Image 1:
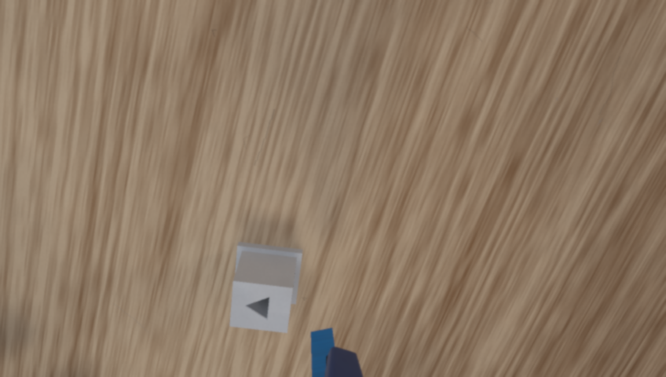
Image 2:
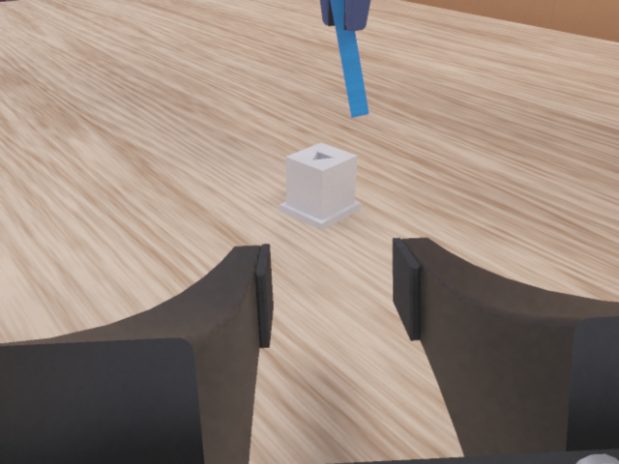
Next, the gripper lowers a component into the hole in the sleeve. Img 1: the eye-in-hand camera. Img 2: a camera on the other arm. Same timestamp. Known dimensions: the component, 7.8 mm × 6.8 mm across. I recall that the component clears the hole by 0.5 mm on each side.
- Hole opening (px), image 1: (260,307)
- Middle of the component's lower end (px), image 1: (322,335)
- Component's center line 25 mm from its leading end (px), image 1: (324,363)
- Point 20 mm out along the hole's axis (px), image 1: (253,341)
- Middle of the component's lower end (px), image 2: (359,115)
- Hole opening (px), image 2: (321,156)
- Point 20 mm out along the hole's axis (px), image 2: (323,109)
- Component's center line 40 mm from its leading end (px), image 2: (342,18)
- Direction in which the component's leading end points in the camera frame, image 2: [0.20, 0.94, 0.29]
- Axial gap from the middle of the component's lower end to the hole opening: 12 mm
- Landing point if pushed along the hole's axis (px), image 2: (358,141)
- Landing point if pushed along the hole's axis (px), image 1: (323,315)
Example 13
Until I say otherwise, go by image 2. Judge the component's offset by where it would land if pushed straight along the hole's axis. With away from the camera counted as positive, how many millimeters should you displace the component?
-18 mm
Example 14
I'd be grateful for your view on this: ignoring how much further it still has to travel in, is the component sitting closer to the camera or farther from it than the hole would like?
farther
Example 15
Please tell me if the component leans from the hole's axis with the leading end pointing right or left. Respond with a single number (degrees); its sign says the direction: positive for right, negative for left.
13
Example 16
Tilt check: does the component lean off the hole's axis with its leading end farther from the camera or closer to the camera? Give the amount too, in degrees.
Closer, 12 deg
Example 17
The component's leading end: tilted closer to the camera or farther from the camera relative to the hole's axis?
Closer
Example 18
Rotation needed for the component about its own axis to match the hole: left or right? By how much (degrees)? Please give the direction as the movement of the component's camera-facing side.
Right, 12 deg
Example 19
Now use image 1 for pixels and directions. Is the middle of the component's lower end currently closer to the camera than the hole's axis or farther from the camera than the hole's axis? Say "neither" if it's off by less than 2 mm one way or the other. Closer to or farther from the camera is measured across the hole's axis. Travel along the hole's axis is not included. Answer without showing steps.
neither
